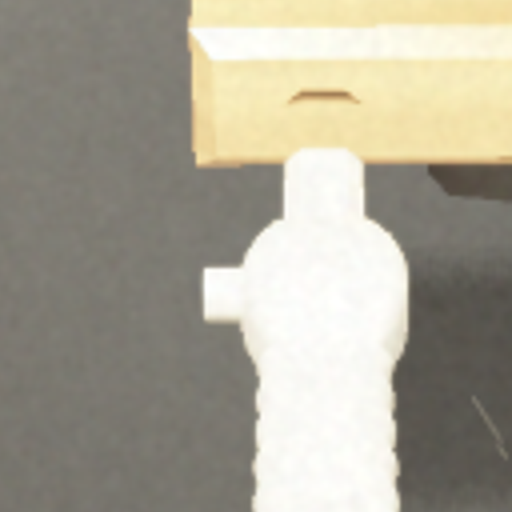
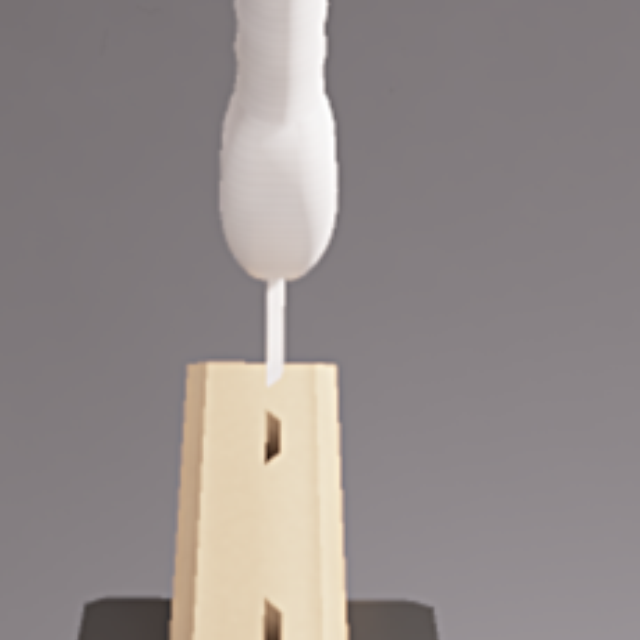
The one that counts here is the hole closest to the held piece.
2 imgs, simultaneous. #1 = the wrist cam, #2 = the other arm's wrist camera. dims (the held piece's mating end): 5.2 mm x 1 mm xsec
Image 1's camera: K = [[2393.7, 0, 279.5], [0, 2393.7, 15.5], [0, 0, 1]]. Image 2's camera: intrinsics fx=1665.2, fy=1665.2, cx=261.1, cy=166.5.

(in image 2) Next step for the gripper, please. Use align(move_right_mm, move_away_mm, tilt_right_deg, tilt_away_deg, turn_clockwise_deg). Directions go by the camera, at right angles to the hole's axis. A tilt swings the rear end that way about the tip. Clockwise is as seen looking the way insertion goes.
align(0.0, 0.0, 0, 0, 0)
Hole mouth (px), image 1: (323, 97)
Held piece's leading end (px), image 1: (323, 155)
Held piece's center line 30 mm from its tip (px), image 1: (325, 446)
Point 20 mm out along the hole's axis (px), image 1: (324, 266)
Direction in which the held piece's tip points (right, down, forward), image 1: [0.01, -0.50, 0.87]
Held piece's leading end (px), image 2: (274, 361)
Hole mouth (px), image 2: (273, 436)
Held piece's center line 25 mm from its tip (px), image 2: (279, 58)
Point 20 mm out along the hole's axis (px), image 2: (277, 218)
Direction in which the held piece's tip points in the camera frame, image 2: [-0.01, 0.81, 0.59]
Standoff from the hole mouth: 7.3 mm
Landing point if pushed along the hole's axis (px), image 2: (273, 436)
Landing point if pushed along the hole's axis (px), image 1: (323, 97)
